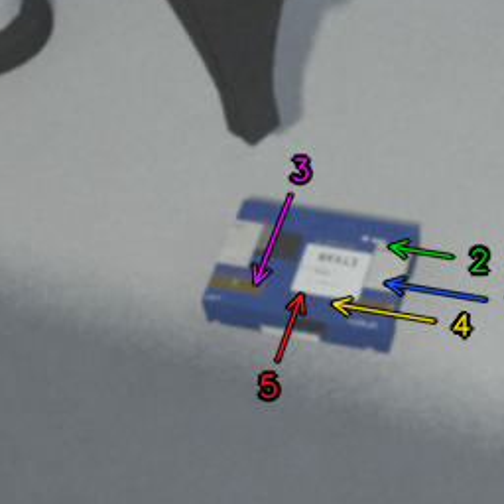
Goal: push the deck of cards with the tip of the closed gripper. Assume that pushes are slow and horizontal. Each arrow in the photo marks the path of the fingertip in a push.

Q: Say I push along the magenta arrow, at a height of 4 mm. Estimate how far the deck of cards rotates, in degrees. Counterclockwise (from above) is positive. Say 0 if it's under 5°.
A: 42
